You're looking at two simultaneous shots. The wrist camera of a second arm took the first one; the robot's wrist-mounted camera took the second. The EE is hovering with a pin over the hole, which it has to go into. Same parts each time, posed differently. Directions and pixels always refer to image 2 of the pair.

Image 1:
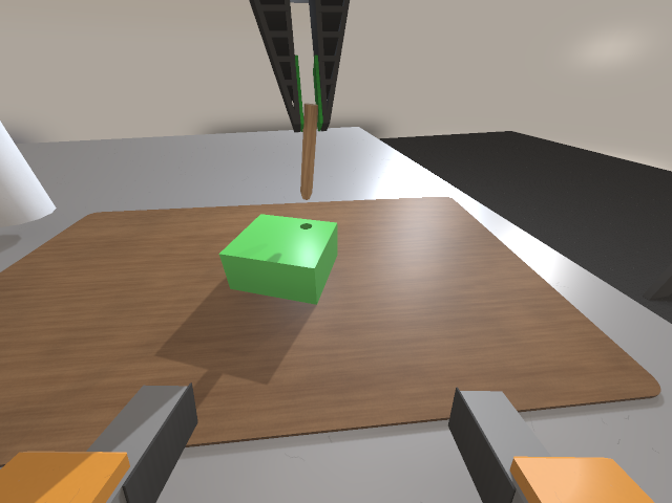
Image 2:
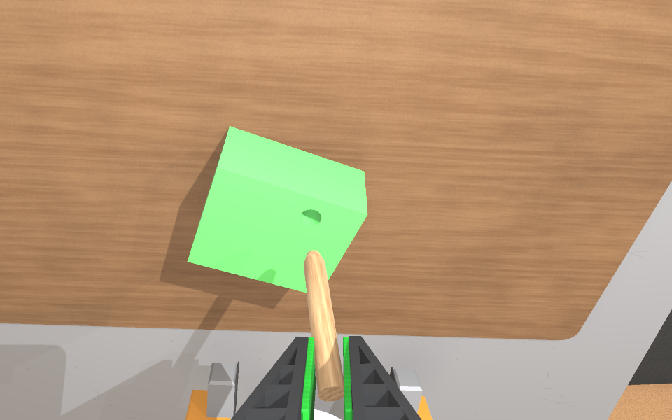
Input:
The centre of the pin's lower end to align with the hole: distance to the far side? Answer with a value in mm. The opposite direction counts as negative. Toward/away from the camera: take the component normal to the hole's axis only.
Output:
+0.4
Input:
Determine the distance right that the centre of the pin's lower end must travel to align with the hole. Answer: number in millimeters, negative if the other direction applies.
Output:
-1.4

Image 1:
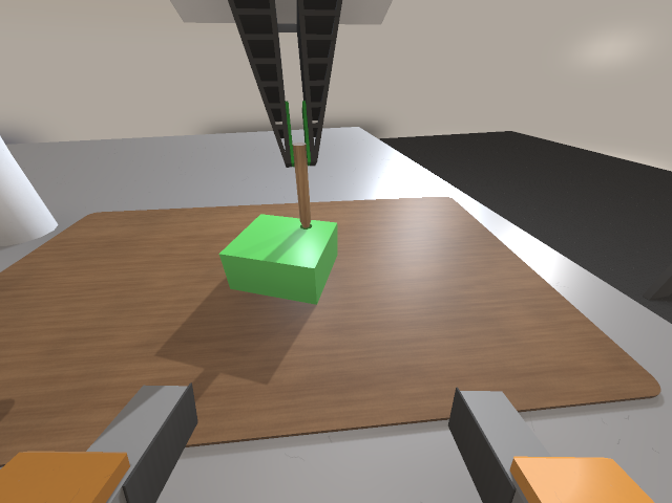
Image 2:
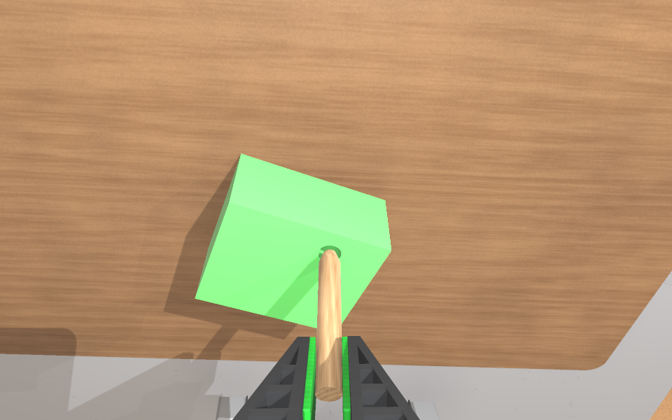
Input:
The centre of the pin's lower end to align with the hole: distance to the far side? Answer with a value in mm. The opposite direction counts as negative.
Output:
0.0
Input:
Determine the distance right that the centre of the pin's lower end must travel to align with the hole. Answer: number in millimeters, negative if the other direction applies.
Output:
0.0
